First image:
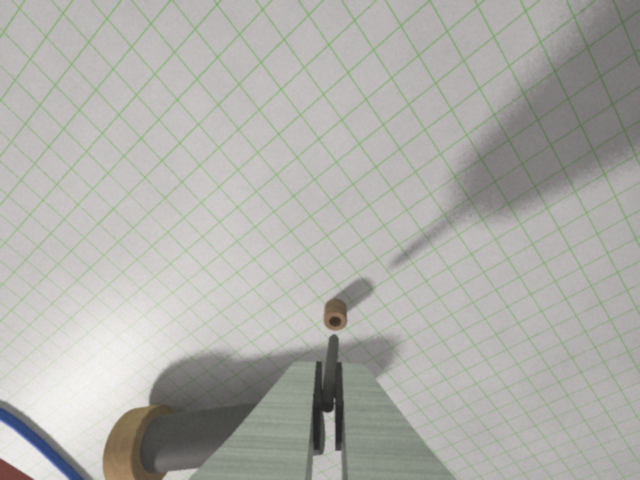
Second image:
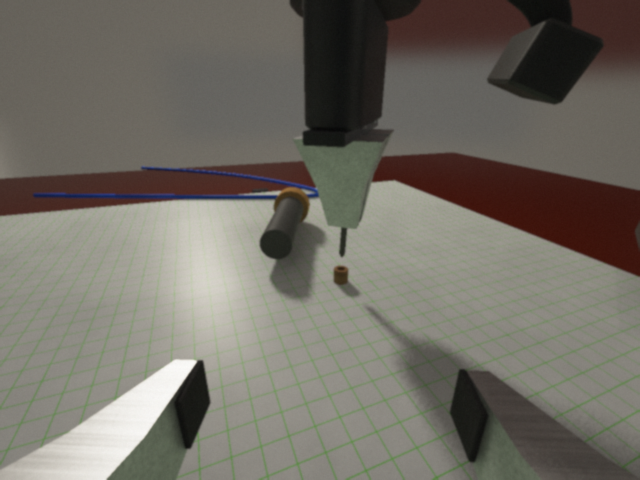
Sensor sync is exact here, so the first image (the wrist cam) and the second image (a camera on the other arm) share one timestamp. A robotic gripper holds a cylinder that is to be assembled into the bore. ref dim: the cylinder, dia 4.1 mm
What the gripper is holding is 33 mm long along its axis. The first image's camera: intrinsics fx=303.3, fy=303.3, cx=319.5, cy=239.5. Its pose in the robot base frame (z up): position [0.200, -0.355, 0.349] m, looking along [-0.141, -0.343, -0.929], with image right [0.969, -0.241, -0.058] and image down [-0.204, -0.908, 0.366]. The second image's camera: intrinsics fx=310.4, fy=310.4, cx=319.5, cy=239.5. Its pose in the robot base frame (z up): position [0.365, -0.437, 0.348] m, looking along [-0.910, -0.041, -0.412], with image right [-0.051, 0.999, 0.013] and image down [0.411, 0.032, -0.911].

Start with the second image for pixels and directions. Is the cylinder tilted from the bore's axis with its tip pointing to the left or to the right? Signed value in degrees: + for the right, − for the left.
-2

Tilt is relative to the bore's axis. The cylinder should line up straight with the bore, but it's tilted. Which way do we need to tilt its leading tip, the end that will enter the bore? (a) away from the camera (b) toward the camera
a

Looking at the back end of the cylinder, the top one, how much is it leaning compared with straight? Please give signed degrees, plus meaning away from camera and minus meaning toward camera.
+3°
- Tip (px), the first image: [334, 335]
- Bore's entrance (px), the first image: [335, 321]
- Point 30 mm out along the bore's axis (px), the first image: [334, 378]
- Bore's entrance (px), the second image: [341, 268]
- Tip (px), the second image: [341, 256]
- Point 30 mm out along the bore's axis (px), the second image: [343, 227]
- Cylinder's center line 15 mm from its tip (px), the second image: [343, 235]
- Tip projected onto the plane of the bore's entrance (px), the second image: [341, 268]
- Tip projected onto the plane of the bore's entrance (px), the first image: [334, 321]

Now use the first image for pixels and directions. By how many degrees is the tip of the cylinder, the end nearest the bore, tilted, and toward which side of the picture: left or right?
3° to the right

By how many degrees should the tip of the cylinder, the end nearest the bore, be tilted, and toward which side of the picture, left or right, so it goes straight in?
3° to the left
